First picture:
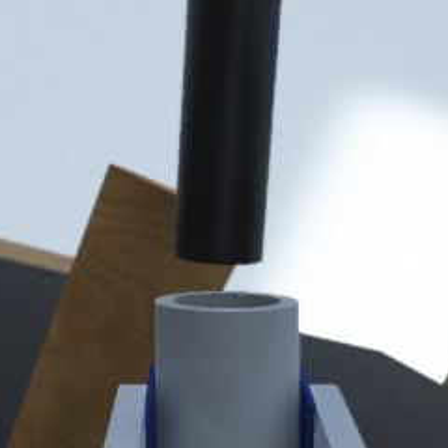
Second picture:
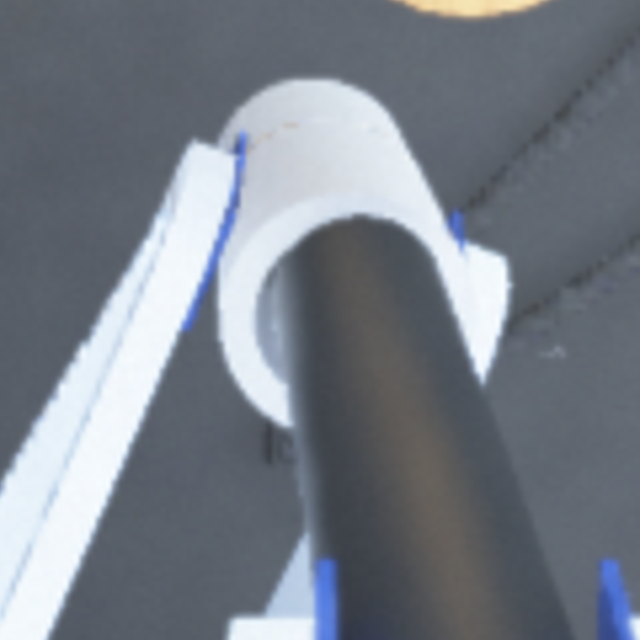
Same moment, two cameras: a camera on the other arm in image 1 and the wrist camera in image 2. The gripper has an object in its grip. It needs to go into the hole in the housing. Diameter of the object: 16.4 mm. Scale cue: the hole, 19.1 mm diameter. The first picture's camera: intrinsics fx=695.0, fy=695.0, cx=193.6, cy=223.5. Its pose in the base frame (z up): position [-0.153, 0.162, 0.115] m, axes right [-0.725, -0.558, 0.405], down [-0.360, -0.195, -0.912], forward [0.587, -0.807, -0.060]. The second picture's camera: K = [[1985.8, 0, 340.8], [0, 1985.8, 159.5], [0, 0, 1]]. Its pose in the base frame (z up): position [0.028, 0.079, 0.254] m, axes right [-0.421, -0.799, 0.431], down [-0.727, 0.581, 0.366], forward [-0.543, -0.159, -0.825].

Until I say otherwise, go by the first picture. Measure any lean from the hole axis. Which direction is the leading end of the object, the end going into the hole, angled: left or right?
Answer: left

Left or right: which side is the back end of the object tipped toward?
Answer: Right

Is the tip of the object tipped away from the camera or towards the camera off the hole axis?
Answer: Away

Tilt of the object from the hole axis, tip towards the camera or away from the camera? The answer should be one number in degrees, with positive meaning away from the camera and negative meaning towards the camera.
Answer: 6

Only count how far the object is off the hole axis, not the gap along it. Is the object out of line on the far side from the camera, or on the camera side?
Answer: On the far side from the camera, 4.3 mm.

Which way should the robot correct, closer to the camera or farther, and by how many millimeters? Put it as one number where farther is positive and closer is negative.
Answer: -4.3 mm
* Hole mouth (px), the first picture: (226, 300)
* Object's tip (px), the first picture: (217, 256)
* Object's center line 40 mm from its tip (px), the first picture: (232, 31)
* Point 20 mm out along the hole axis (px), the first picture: (227, 187)
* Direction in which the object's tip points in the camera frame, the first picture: [-0.06, 0.99, 0.13]
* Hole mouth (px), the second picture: (349, 318)
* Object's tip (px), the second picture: (358, 295)
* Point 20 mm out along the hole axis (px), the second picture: (367, 383)
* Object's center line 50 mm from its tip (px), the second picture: (426, 568)
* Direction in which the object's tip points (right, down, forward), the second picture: [-0.09, -0.33, 0.94]
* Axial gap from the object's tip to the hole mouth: 7.5 mm
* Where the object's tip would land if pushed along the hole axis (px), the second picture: (352, 273)
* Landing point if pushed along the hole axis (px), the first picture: (217, 296)
